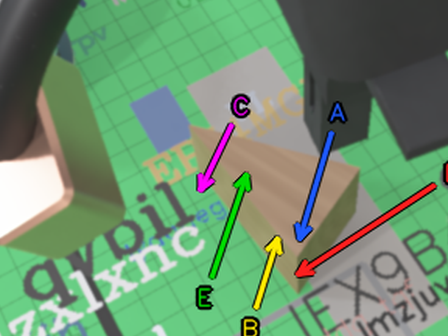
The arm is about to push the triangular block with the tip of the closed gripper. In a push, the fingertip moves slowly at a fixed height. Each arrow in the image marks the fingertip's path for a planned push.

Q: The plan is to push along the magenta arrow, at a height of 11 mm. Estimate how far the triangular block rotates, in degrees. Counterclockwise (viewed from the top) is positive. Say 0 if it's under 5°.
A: 32
